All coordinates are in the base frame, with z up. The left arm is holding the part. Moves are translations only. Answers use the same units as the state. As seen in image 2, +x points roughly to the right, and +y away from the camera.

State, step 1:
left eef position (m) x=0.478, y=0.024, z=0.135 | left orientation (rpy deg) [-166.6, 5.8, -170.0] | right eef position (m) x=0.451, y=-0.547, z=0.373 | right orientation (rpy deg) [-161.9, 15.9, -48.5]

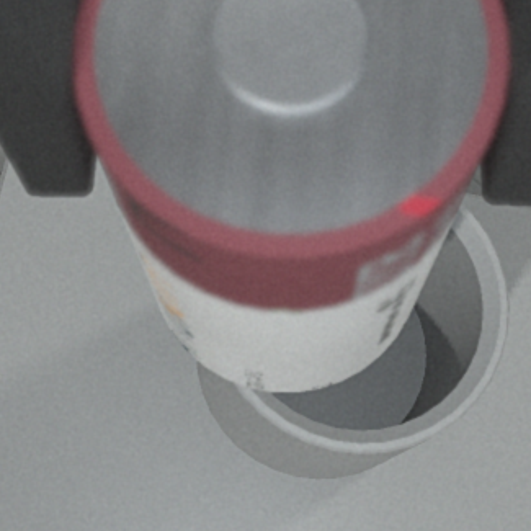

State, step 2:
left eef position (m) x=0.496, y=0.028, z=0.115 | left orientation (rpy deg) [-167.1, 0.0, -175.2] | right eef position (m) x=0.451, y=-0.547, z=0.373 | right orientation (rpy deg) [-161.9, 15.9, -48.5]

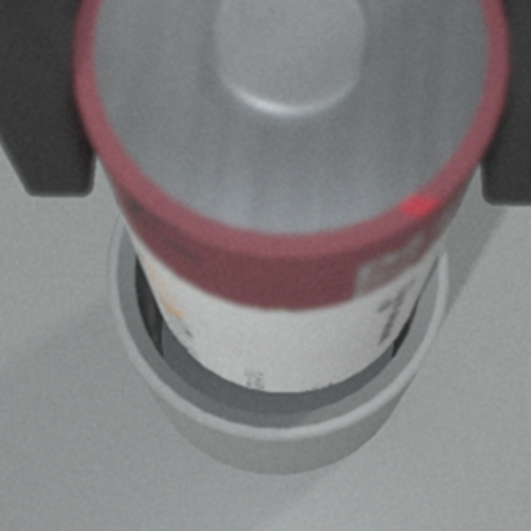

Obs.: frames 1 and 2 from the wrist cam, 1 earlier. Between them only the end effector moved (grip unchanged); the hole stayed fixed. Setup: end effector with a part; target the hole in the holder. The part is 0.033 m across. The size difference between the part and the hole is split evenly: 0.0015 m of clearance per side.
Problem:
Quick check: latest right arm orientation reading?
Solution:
[-161.9, 15.9, -48.5]

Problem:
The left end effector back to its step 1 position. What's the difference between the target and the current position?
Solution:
x=-0.018, y=-0.004, z=0.020

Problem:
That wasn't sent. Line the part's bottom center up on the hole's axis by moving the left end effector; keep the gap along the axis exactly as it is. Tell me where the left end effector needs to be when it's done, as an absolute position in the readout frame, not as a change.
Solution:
x=0.495, y=0.027, z=0.115

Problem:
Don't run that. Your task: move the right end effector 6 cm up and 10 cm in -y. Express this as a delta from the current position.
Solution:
x=0.000, y=-0.100, z=0.060
